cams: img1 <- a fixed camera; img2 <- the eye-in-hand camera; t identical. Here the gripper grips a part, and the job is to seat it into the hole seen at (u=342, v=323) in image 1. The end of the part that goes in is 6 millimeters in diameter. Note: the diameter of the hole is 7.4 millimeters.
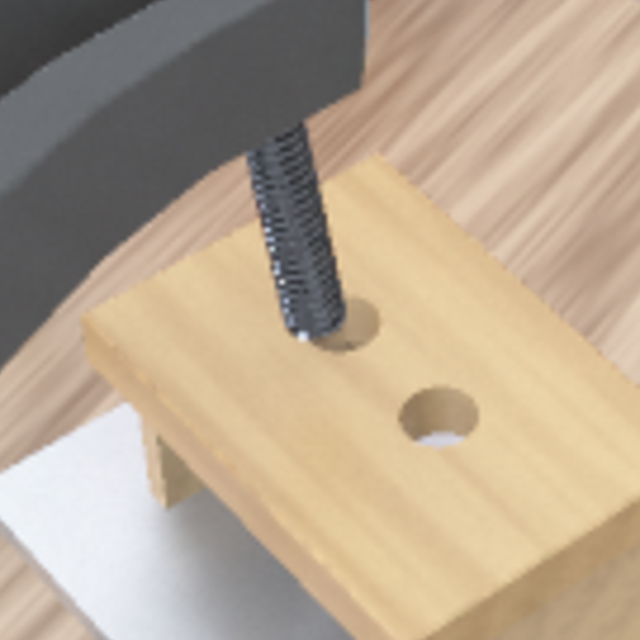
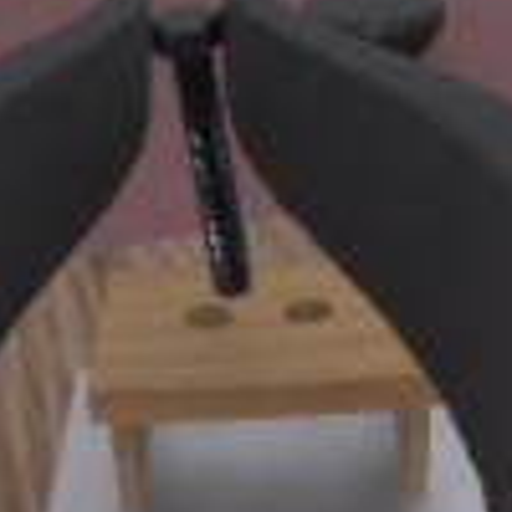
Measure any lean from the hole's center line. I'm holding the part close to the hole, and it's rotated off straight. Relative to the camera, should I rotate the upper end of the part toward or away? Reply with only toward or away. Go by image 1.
toward
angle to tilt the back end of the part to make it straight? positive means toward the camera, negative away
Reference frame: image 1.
+2.5°
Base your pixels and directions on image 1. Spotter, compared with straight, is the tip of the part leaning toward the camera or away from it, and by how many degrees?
Toward the camera, 2.5°
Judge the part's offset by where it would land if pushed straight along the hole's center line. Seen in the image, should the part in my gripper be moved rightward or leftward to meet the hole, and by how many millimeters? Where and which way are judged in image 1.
Rightward, 2.4 mm
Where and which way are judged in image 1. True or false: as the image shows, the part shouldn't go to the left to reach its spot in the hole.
True
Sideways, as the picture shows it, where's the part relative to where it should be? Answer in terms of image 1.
Too far left
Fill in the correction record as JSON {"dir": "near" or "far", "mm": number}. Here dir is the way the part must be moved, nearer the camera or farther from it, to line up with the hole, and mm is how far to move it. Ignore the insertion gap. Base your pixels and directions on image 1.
{"dir": "far", "mm": 6.7}
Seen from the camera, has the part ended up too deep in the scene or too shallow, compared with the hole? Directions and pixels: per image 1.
Too shallow
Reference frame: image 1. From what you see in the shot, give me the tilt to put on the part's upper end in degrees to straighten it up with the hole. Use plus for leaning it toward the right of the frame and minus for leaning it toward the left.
5.3°
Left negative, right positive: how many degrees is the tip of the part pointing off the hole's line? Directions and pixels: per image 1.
5.3°
